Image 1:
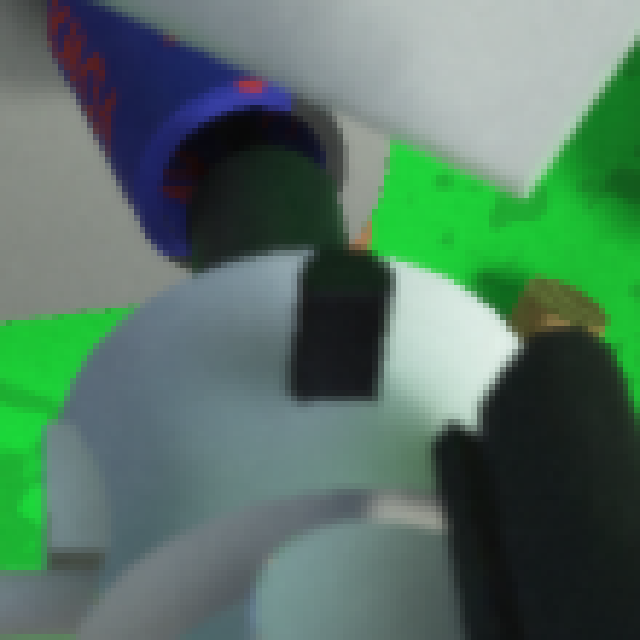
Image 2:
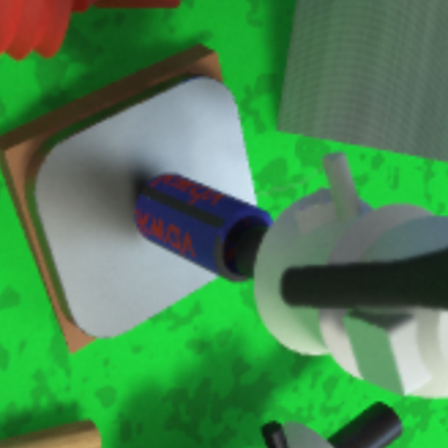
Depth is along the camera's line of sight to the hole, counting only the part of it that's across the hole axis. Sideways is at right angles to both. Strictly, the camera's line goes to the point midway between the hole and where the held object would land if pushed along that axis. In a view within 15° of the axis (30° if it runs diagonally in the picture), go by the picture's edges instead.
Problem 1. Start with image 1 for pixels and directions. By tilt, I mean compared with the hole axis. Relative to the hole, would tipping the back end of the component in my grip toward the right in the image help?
Yes
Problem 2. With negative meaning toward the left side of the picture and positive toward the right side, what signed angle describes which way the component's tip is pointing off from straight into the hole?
+13°
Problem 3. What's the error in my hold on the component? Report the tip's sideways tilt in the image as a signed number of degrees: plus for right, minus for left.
13°
